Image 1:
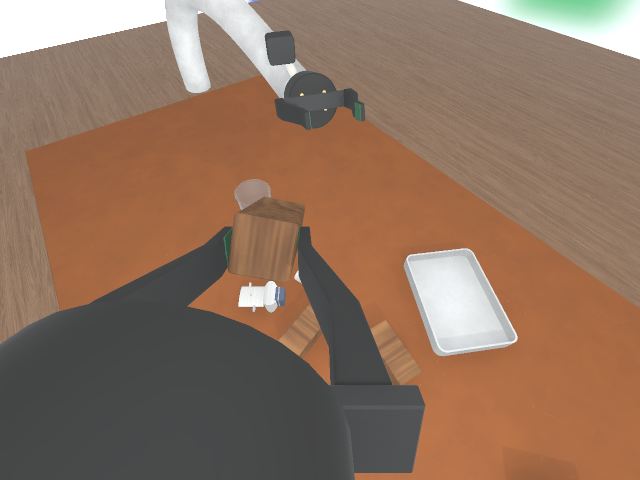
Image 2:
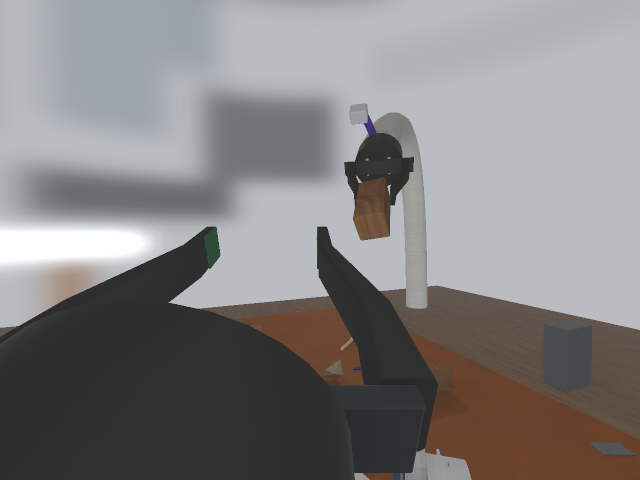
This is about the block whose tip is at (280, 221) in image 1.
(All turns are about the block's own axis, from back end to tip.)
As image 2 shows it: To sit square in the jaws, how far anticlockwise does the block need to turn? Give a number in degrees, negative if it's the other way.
-11
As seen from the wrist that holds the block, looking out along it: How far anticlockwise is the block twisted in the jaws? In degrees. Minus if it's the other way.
-11
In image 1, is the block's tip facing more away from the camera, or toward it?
away
